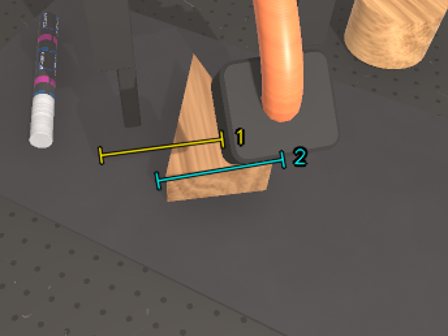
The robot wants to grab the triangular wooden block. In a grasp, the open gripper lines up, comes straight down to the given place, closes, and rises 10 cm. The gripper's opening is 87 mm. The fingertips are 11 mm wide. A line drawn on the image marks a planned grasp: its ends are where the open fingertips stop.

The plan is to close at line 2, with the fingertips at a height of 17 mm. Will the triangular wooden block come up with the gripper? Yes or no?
Yes
